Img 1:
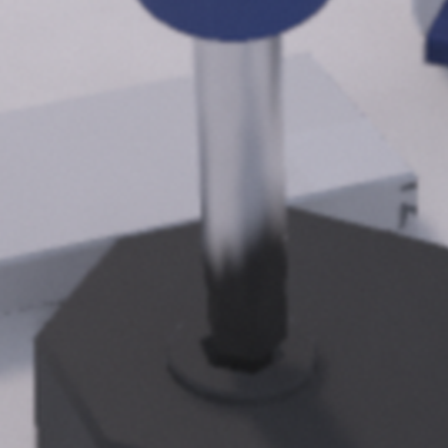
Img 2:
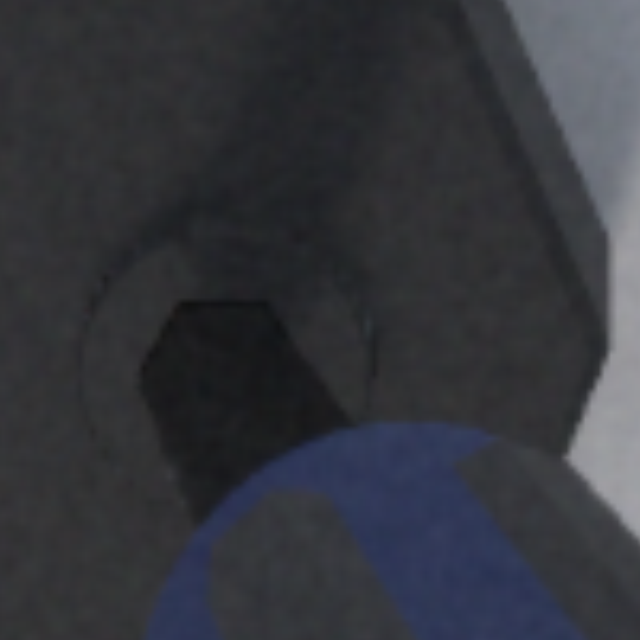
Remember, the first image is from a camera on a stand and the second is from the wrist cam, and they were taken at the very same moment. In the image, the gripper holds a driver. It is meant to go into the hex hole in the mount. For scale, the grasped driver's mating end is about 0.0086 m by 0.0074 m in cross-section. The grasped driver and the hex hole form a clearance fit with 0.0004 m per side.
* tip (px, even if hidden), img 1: (247, 332)
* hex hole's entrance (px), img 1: (241, 348)
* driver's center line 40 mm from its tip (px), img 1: (237, 74)
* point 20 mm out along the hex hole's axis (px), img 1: (244, 188)
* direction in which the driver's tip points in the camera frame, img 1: [0.09, 0.75, 0.66]
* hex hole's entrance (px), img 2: (224, 374)
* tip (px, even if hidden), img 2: (218, 378)
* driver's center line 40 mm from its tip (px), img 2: (335, 584)
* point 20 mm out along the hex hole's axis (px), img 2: (180, 544)
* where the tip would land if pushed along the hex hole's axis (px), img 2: (223, 359)
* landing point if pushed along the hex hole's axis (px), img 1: (247, 352)
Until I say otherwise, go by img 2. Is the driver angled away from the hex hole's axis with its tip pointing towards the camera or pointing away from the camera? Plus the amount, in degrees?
away, 13.3°
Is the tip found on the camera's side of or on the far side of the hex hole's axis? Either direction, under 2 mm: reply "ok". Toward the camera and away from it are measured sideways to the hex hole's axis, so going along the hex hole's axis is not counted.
ok
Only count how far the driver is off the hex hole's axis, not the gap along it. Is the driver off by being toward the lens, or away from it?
Toward the lens, 0.8 mm.
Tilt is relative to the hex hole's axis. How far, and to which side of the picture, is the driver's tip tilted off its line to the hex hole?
10.0° to the left
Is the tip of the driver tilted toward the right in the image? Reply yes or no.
no
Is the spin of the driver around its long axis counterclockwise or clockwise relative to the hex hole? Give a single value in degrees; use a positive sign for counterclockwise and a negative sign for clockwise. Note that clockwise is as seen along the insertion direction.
-0.4
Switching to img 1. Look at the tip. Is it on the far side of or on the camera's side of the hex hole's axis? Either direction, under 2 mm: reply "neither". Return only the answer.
neither
